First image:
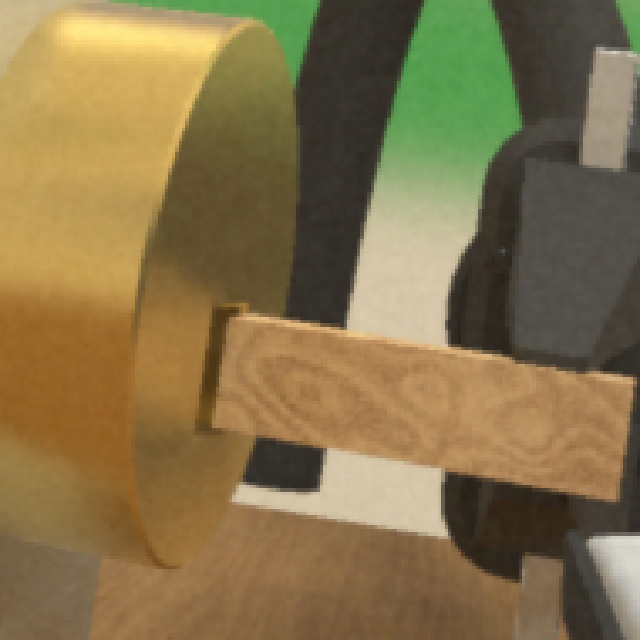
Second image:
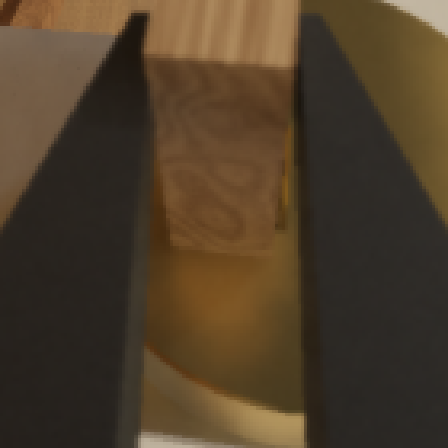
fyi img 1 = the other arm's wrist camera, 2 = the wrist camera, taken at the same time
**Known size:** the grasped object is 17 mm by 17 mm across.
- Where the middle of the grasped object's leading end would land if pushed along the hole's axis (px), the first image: (232, 368)
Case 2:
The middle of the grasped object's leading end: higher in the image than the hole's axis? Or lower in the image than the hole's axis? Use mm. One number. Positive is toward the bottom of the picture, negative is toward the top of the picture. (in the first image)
0
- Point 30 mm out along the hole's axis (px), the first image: (413, 403)
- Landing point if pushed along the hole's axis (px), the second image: (226, 206)
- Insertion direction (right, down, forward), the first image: [-0.96, -0.14, 0.24]
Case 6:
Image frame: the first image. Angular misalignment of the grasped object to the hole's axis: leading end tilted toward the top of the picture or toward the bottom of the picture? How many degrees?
0°
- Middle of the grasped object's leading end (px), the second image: (226, 205)
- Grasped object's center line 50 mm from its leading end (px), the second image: (225, 50)
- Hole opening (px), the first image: (221, 370)
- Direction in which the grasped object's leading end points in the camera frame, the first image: [-0.96, -0.14, 0.23]
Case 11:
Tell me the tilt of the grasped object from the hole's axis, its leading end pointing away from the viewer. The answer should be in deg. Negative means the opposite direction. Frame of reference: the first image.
-1
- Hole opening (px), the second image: (230, 170)
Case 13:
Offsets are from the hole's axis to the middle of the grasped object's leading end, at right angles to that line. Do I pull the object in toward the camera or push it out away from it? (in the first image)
Pull it in toward the camera, 7 mm.
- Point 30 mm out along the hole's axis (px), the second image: (231, 83)
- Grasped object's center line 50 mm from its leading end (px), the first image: (553, 425)
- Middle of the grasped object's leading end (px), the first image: (234, 369)
